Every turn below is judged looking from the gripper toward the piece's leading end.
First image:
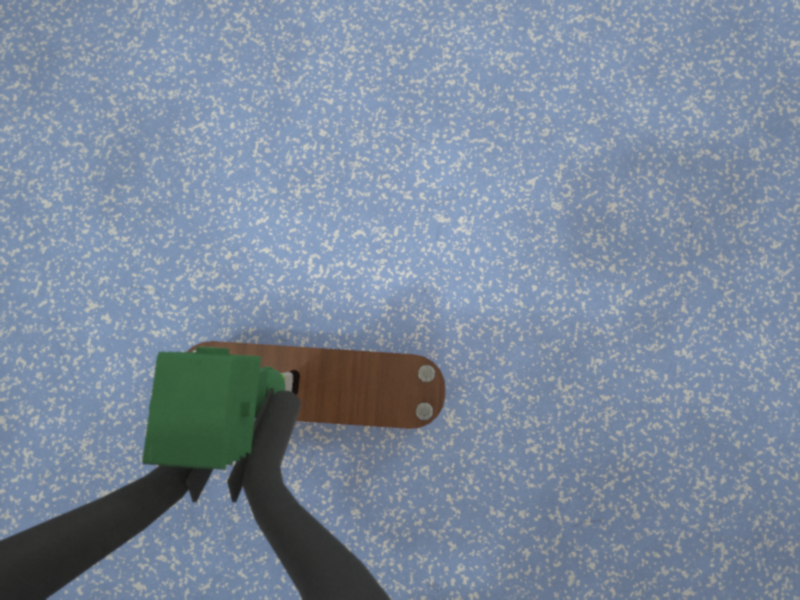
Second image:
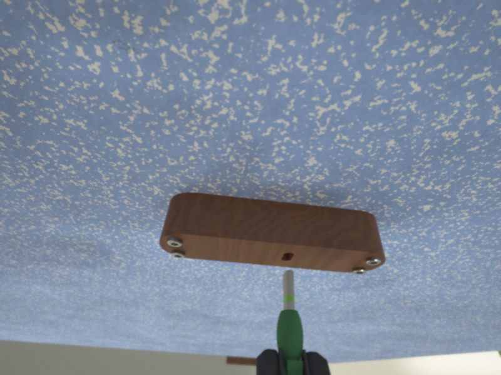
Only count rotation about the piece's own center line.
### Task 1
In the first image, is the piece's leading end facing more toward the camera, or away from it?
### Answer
away

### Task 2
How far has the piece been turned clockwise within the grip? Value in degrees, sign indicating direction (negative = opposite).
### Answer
4
